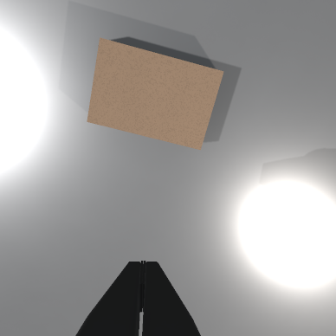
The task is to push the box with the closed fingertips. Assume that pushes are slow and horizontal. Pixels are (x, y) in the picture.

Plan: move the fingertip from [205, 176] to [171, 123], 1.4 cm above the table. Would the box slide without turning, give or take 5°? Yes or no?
No
